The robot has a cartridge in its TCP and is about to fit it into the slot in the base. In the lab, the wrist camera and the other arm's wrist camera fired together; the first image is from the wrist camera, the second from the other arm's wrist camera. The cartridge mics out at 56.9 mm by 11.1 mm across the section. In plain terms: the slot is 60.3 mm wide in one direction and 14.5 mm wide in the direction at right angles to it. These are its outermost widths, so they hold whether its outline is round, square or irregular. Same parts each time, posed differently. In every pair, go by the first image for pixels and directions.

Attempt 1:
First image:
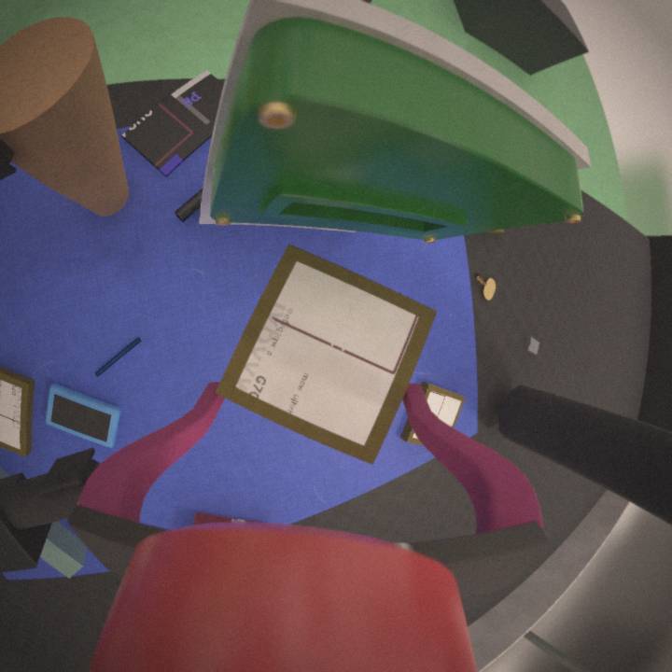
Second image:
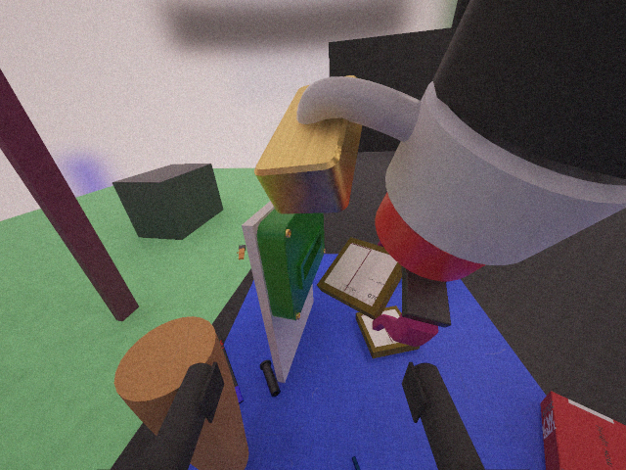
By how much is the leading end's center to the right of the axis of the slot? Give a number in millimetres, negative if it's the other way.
-3

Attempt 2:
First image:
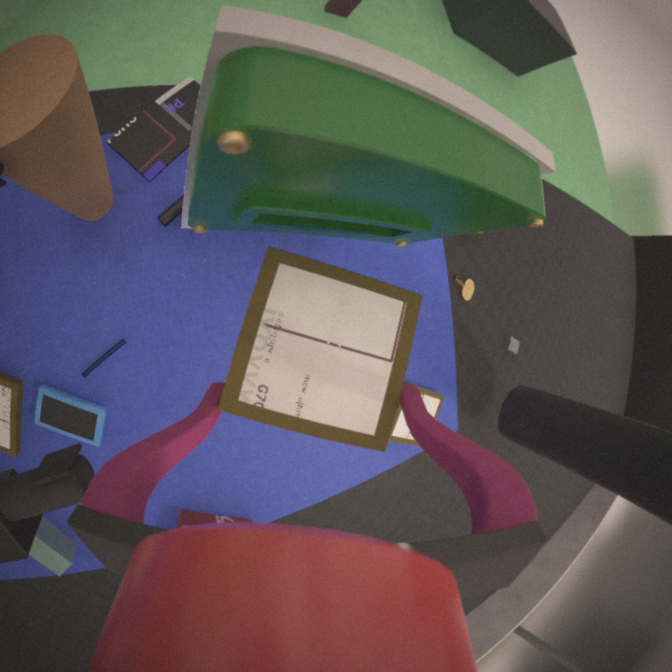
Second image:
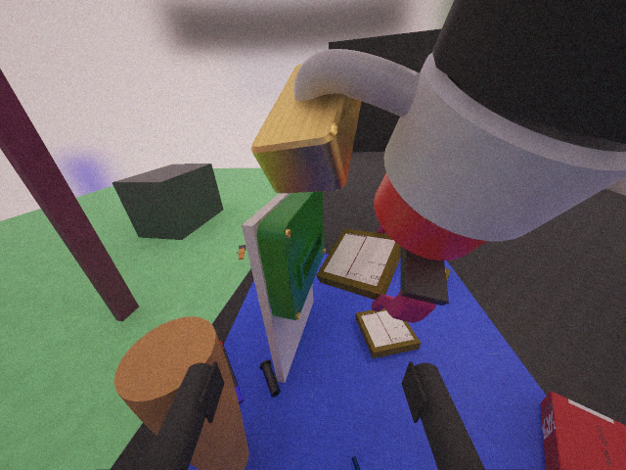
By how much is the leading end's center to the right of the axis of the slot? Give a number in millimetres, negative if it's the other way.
+3

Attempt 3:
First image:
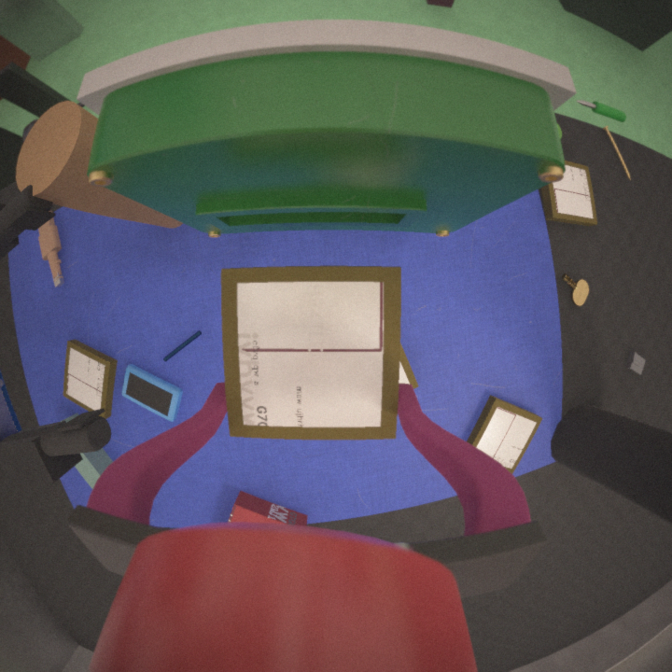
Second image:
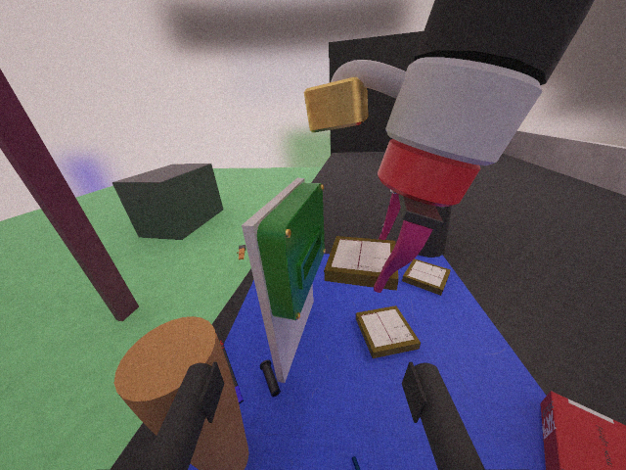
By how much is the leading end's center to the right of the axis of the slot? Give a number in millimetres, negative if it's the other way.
0

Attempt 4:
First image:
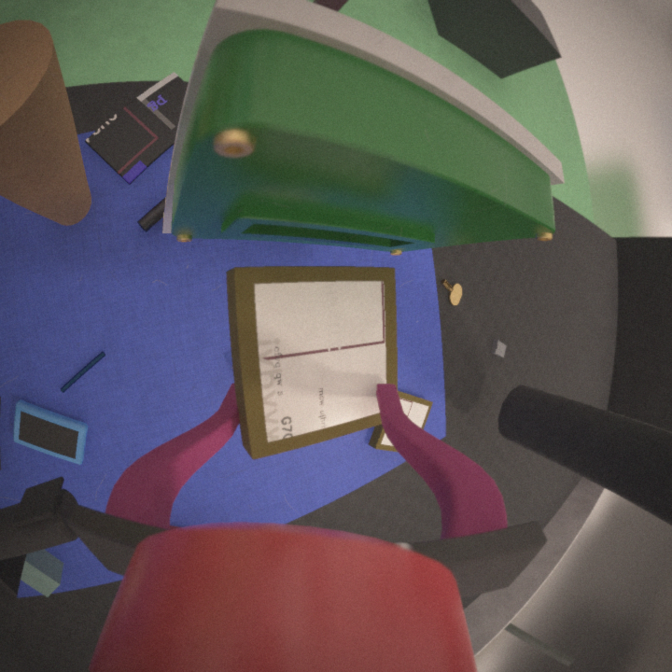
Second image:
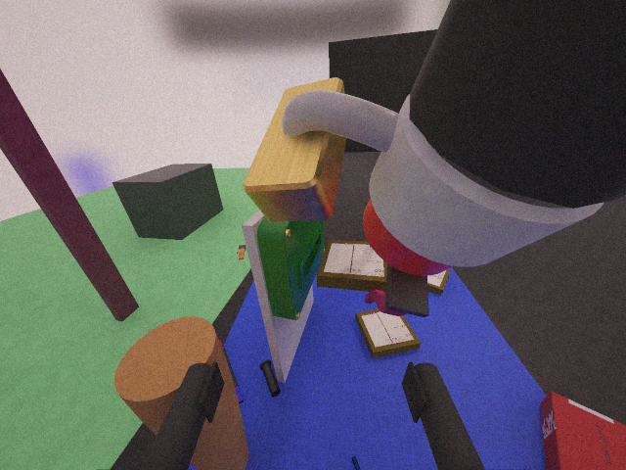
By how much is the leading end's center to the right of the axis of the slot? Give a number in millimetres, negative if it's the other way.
-6

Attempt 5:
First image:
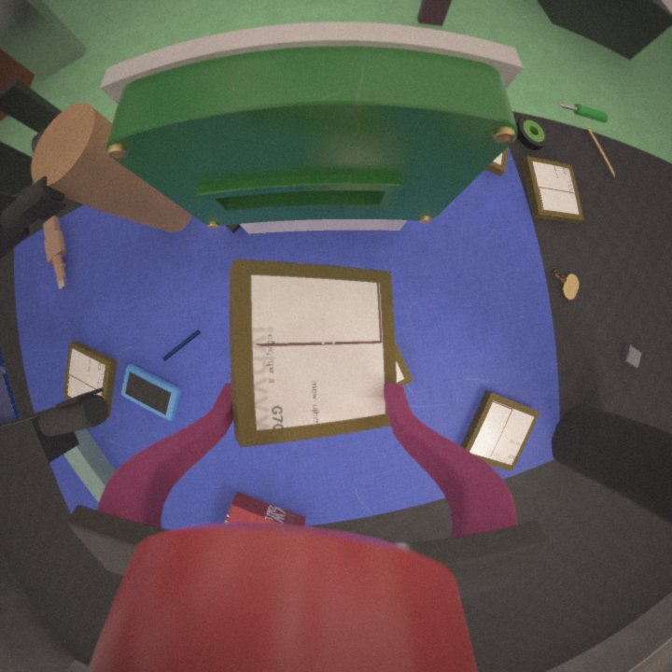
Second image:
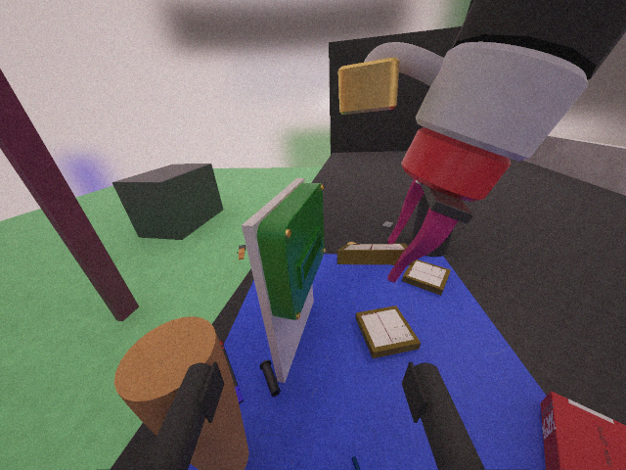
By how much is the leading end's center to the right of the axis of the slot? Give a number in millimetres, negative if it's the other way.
+5

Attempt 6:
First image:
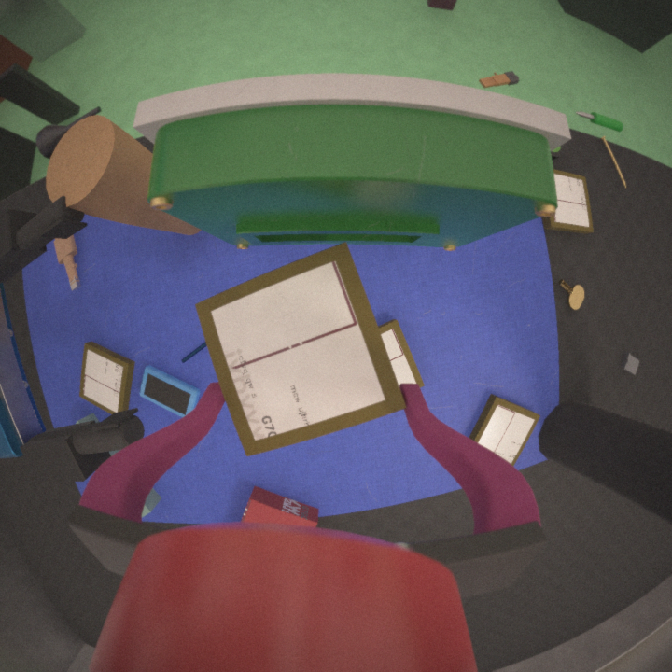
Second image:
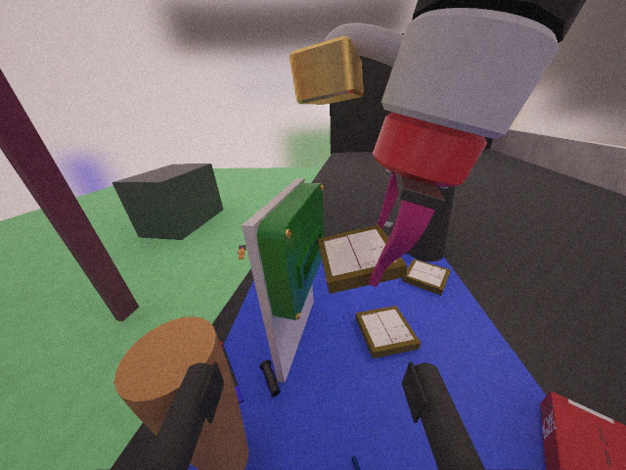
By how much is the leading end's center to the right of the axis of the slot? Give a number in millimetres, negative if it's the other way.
-24
